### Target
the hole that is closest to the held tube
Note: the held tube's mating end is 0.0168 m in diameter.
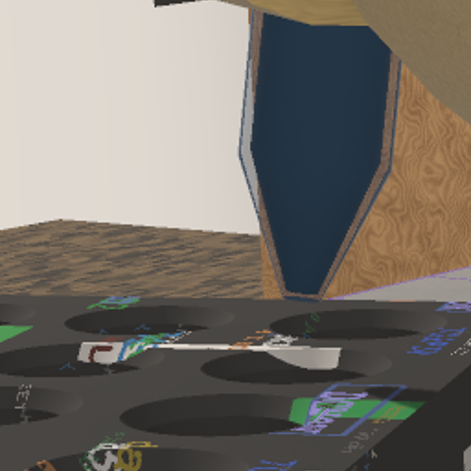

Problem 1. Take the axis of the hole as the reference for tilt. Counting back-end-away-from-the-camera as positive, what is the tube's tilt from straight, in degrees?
2 degrees
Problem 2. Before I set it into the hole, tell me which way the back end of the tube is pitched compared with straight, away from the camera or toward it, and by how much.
Away from the camera by 2°
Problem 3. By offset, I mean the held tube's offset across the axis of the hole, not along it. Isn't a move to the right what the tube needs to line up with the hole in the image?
No
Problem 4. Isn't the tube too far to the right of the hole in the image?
Yes
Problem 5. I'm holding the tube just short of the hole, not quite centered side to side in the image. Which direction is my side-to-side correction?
Leftward.
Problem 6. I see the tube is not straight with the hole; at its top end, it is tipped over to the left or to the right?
It is tipped to the right.
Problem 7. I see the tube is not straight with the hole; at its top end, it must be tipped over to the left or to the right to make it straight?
It must be tipped to the left.
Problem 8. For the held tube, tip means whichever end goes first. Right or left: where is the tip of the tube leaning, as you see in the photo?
left
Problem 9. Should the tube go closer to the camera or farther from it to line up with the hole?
Farther
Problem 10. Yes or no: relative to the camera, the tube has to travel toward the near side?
No
